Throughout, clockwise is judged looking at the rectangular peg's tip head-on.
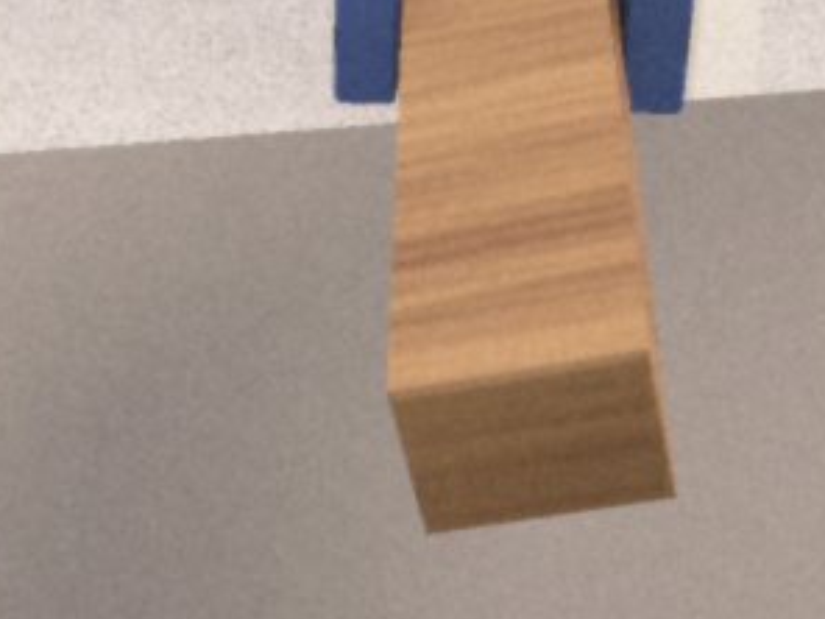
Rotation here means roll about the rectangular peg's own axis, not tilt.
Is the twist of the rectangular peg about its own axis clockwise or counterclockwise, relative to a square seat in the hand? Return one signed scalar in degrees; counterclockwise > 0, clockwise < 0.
13.5

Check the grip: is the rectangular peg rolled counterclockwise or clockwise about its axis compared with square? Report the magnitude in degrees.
Counterclockwise, 13.5°
